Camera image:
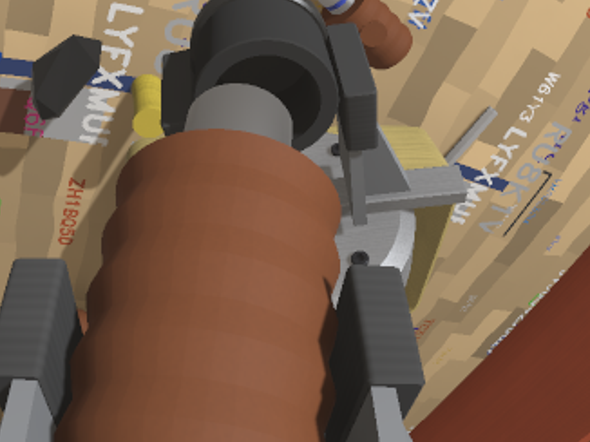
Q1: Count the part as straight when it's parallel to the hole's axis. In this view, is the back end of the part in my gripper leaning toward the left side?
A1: Yes
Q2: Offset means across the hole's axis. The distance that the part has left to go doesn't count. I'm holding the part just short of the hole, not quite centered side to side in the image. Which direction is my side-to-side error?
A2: Leftward.
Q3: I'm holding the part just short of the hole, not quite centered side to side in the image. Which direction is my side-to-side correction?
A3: Rightward.
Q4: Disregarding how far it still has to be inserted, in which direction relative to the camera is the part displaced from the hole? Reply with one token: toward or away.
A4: toward
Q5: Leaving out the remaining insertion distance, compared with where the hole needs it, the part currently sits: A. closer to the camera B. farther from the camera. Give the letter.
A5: A
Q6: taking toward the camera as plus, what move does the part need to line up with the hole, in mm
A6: -2.8 mm
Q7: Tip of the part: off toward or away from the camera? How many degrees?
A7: Toward, 9°
